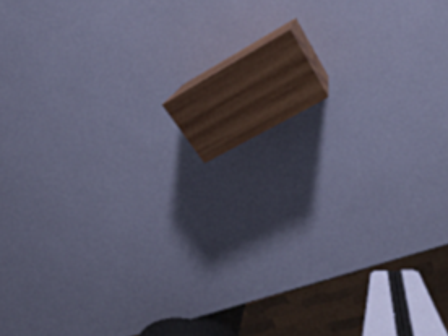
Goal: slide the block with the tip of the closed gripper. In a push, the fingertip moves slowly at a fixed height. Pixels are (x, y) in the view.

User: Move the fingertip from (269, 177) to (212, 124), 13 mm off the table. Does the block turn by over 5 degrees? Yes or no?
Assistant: Yes
